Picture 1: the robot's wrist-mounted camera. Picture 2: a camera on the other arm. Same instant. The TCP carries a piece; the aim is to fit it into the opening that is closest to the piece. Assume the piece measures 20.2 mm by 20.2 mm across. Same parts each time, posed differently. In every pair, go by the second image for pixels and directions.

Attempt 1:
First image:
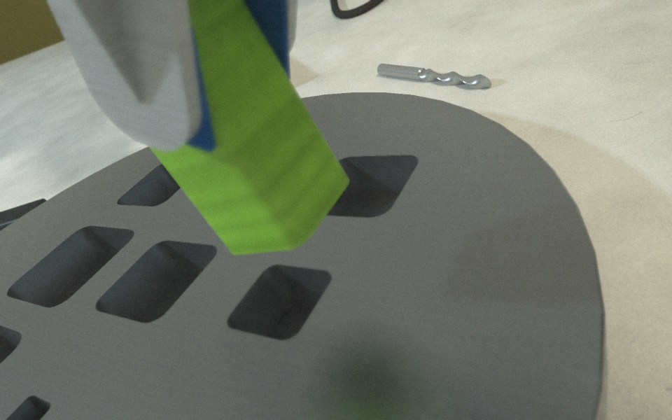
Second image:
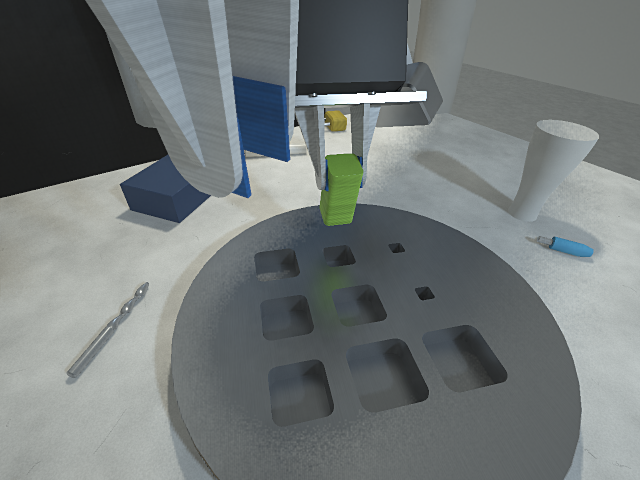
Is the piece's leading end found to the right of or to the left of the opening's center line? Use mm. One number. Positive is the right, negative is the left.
-5
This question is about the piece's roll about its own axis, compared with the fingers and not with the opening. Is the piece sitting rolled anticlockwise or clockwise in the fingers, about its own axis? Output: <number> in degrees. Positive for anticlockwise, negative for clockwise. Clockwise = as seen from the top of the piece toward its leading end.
0
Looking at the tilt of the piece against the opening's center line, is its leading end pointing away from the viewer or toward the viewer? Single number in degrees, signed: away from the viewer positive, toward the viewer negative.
11
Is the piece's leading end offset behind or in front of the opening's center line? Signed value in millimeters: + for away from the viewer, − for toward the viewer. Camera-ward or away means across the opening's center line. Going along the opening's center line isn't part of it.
15
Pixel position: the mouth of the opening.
(338, 255)
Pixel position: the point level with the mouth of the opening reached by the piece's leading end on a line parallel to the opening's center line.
(333, 242)

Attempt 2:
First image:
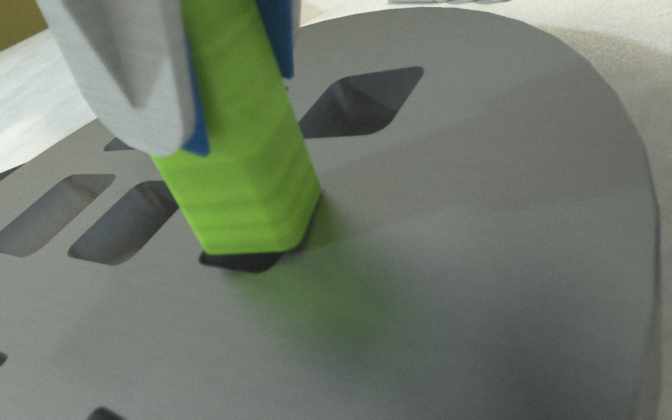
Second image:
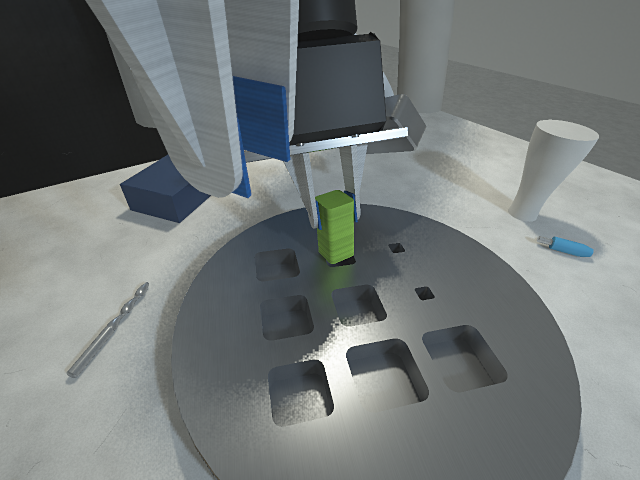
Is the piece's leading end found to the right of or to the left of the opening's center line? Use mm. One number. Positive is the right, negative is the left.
-2
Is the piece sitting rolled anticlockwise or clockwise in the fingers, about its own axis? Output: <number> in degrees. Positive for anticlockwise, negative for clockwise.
14
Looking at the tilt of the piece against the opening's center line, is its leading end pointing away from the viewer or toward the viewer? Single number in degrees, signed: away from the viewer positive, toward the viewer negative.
-4
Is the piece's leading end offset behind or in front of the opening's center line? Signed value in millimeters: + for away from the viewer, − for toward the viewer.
1
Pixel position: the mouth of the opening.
(338, 255)
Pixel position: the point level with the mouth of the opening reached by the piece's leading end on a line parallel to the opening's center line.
(335, 254)

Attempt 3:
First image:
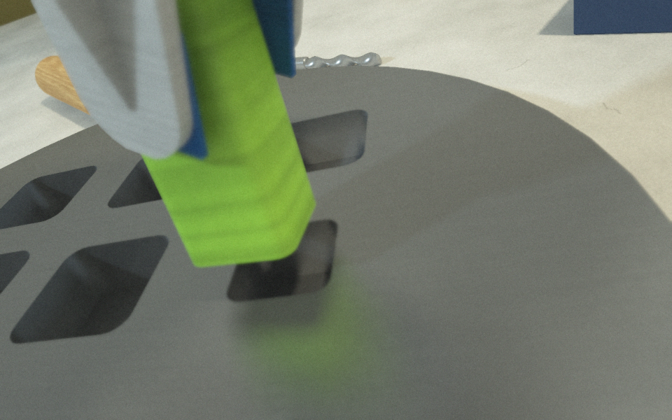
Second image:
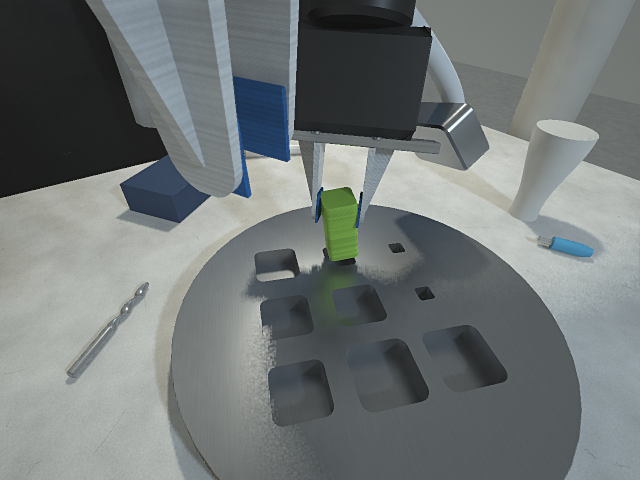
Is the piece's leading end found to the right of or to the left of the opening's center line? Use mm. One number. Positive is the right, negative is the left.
2
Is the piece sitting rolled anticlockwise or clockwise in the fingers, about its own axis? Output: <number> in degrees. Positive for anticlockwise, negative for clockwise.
19
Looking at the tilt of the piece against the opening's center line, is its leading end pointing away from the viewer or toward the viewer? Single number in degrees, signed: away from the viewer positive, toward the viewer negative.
3
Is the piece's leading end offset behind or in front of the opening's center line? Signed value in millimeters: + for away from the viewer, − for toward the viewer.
-2
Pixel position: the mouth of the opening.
(338, 255)
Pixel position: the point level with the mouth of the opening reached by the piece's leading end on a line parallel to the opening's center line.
(340, 257)

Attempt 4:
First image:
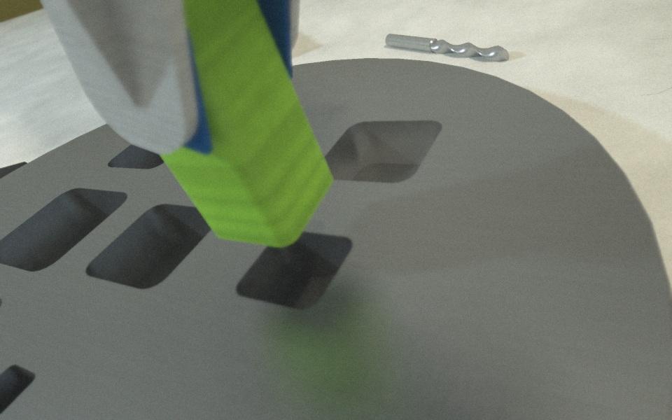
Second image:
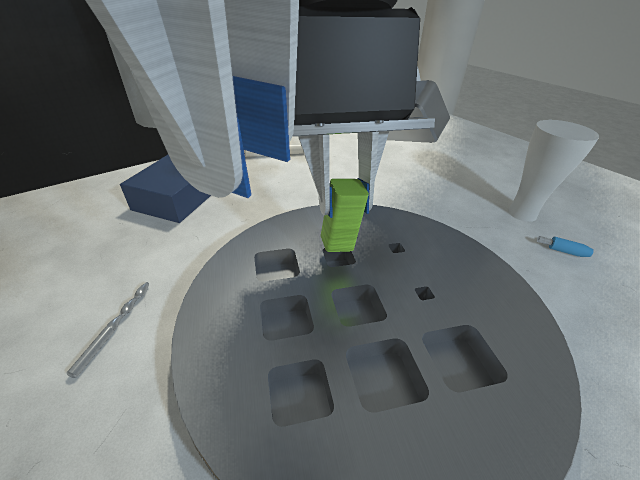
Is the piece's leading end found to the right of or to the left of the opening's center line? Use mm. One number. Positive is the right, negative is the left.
-2
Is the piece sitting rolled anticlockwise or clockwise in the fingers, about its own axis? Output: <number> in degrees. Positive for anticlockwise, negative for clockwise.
0
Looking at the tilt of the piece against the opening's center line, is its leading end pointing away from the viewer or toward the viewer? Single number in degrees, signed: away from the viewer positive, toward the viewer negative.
-2
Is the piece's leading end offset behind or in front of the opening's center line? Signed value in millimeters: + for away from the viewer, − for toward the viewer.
-2
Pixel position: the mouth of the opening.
(338, 255)
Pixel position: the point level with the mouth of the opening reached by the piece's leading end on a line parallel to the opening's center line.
(335, 257)
